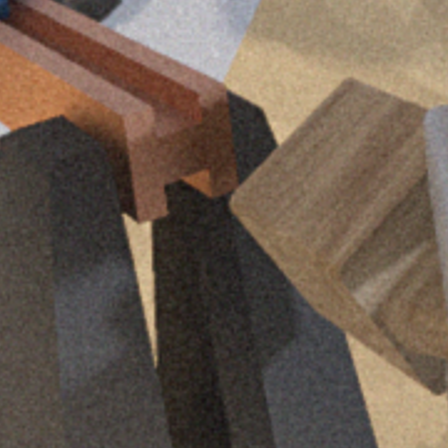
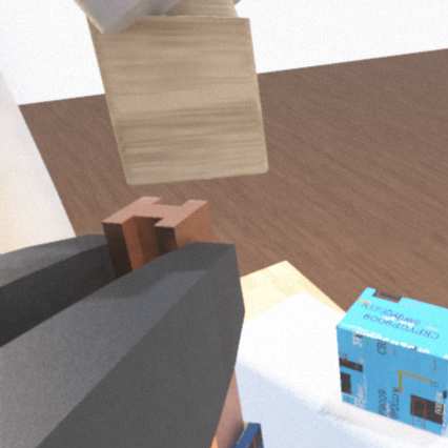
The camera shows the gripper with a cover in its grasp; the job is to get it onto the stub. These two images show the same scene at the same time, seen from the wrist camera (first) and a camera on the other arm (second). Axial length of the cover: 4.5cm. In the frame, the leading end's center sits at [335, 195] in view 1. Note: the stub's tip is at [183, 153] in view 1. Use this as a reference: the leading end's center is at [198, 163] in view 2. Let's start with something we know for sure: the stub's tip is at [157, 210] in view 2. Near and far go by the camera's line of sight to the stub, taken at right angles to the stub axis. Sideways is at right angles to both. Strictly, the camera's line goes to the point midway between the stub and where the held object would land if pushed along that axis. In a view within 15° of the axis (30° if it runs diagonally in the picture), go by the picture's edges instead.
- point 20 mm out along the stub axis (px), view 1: [274, 208]
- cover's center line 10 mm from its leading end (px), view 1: [384, 222]
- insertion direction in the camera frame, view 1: [-0.56, -0.11, 0.82]
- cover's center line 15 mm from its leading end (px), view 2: [181, 68]
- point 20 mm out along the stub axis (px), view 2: [134, 101]
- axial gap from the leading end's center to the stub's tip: 11.6 mm
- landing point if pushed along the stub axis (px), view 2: [209, 227]
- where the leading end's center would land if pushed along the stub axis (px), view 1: [280, 165]

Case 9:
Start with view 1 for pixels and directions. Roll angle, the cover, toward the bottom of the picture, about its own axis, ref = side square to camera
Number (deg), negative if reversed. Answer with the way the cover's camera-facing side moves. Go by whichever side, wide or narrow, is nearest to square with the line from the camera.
-18.7

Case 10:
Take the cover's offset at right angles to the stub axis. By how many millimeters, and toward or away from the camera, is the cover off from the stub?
12.8 mm away from the camera.

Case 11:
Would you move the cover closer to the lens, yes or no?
Yes

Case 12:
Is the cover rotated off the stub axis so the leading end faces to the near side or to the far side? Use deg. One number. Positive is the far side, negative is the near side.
+2.4

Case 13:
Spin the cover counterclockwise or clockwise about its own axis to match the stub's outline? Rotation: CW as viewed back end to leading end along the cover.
clockwise

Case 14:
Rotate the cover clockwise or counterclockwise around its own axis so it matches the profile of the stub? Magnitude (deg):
clockwise, 29.4 degrees
